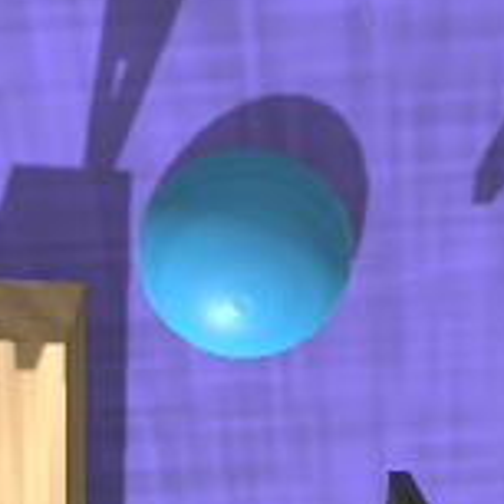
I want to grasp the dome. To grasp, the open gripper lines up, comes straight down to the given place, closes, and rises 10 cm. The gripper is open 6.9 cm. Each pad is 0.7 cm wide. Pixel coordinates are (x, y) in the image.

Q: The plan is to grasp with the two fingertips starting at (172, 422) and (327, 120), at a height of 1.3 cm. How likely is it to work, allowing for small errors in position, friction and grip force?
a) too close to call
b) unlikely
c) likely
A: a
